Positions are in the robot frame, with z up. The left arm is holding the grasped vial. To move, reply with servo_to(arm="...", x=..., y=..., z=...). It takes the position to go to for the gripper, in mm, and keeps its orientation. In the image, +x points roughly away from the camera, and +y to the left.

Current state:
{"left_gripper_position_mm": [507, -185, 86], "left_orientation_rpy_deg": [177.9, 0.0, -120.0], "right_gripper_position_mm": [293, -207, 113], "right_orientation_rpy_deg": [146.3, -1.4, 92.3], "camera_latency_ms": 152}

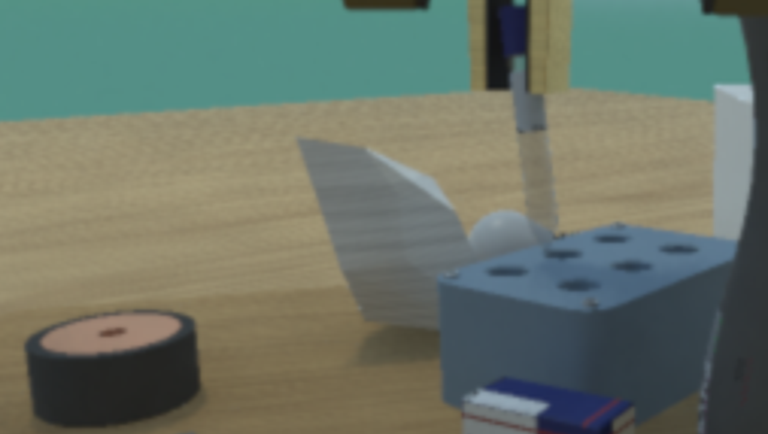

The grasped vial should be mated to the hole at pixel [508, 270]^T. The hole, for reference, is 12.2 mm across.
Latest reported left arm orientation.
[177.9, 0.0, -120.0]
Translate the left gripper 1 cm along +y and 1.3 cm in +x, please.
servo_to(arm="left", x=520, y=-175, z=86)
